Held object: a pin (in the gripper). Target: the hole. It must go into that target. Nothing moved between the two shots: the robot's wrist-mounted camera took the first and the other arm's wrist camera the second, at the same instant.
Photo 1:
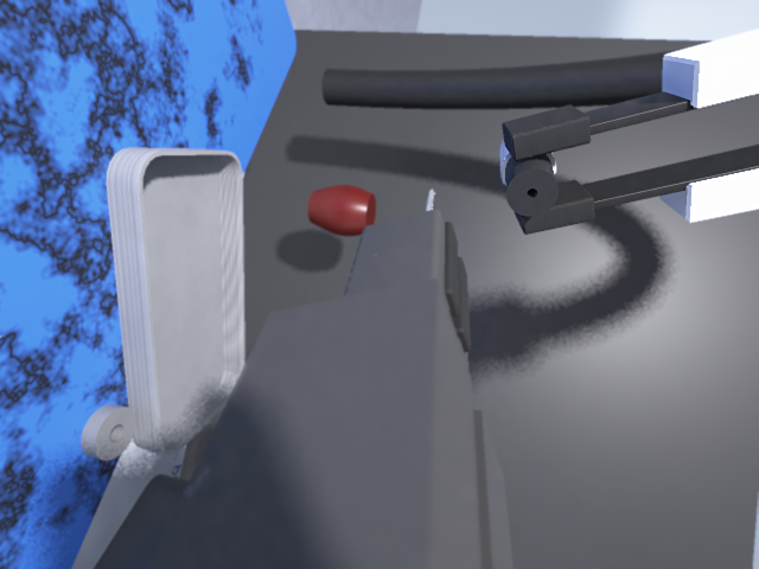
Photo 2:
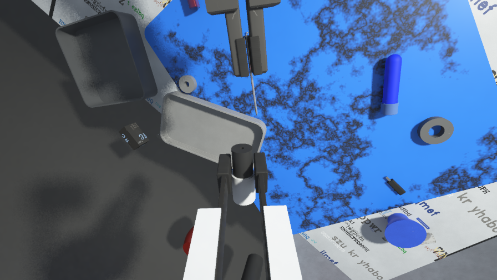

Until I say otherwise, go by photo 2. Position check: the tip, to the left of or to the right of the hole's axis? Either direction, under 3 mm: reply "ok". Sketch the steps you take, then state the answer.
Tip at (256,115), hole at (241,148)
Gap along the axis ≈ 16.0 mm
Pushed straight in, it lands at (257,132)
Its miss has a component of 15.8 px to the right
Scale that way ≈ 1.21 px/mm
Offset = 15.8 / 1.21 = 13.1 mm
So: right

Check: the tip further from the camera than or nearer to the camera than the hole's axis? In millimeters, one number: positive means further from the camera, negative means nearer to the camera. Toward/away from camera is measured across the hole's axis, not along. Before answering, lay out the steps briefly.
Photo 2: tip at (256,115), hole at (241,148)
Photo 1: tip at (431,189), hole at (532,193)
Let g be the gap along the axis, d the offset away from photo 2's camera, and s the offset to the right in photo 2
s ≈ 13.1 mm
In photo 2 it looks 27.1 mm out along the axis: 0.89 g + 0.45 d - 0.02 s = 27.1
In photo 1 it looks -27.8 mm across the axis (right is positive): -1.0 d + 0.07 s = -27.8
Solving: g = 16.2 mm, d = 28.7 mm
So: 28.7

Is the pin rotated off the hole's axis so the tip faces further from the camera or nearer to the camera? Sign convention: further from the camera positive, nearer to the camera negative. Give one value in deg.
1

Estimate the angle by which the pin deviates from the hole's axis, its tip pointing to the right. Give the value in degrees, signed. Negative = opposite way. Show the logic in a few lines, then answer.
Tip at (256,115)
50 mm back along its center line: (248,53)
If it were straight, that would be at (255,52)
The difference has a component of 7.4 px to the left
At about 1.32 px/mm, that's 7.4 / 1.32 = 5.6 mm
Its back end leans asin(5.6 / 50) = 6° that way, so its tip points to the right
So: 6
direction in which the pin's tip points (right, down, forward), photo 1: [0.16, -0.62, 0.76]
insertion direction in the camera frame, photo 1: [0.21, -0.53, 0.82]
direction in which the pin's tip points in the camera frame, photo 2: [0.14, 0.89, 0.43]
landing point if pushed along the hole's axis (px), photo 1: (437,171)

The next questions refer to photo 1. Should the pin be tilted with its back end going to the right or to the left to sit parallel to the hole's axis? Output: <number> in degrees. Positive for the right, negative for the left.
-2

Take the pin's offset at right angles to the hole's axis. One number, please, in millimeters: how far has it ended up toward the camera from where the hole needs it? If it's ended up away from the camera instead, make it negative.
+7.5 mm

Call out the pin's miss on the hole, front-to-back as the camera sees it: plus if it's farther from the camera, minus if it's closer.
-7.5 mm
